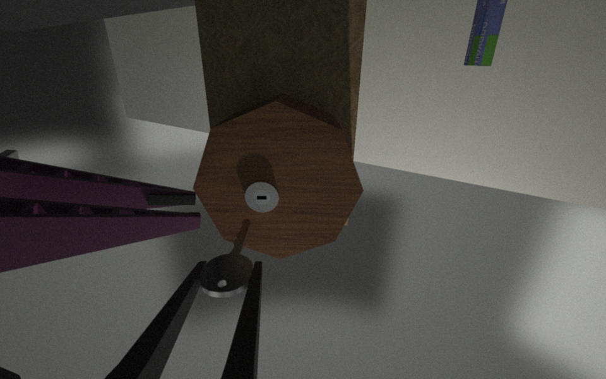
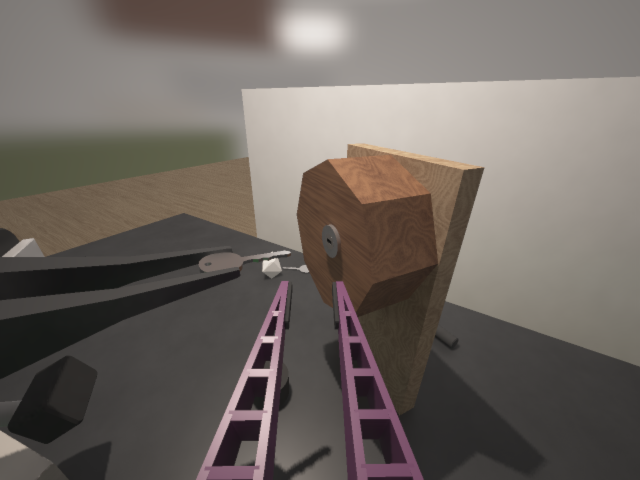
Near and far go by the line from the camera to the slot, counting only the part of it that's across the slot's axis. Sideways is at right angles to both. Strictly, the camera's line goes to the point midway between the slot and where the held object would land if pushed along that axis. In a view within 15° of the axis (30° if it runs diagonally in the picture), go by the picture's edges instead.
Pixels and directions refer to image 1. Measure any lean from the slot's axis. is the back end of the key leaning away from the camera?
yes
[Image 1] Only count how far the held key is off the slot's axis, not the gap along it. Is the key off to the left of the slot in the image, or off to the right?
It's off to the left.
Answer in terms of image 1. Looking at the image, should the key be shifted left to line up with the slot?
No
